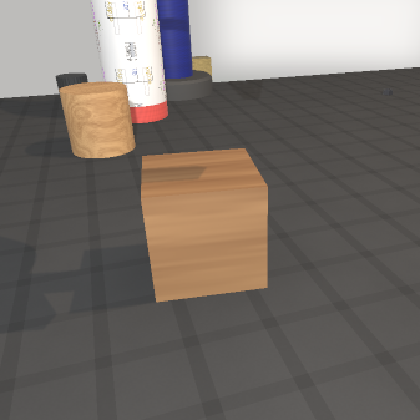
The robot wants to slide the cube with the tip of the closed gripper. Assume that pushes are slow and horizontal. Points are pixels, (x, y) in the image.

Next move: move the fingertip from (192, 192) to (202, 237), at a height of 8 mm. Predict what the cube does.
It slides along with almost no turn.

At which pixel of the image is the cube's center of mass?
(203, 220)

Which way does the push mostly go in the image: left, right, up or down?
down
